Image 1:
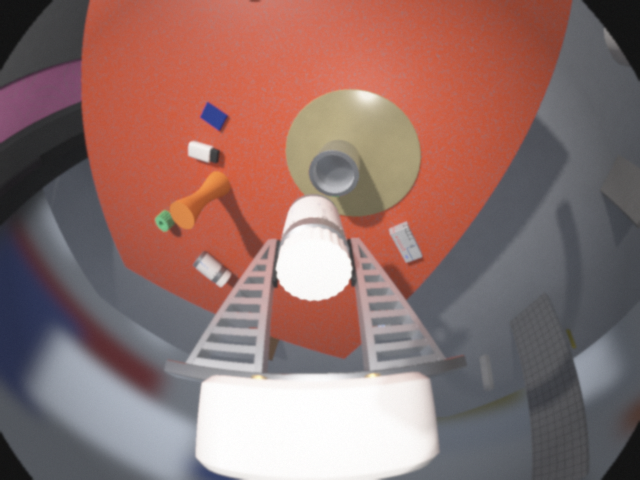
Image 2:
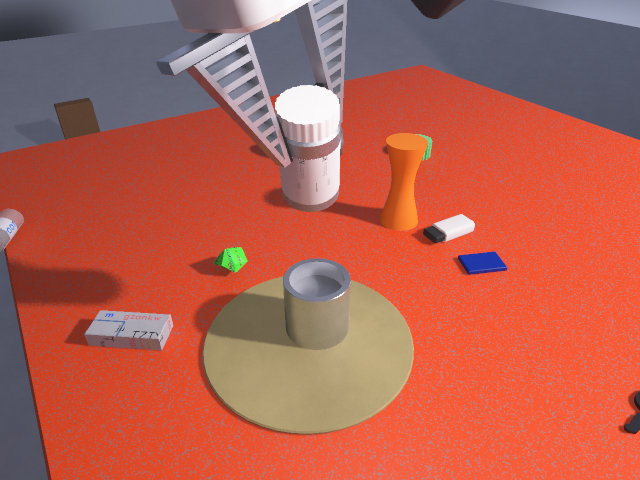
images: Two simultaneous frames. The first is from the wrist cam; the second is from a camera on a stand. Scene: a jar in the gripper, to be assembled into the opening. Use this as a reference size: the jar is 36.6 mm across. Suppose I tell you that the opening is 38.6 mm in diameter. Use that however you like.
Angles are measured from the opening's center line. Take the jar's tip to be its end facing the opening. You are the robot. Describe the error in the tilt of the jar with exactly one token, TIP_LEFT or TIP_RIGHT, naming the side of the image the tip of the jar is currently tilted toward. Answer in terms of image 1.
TIP_LEFT
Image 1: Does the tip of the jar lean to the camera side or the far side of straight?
It leans to the far side, by 14°.
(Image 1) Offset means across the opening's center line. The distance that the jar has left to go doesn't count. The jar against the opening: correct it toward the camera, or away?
toward the camera
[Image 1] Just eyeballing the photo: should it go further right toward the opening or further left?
It should go further right.
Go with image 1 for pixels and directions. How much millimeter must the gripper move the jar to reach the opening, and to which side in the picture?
2.0 mm to the right
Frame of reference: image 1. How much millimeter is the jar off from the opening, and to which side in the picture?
2.0 mm to the left
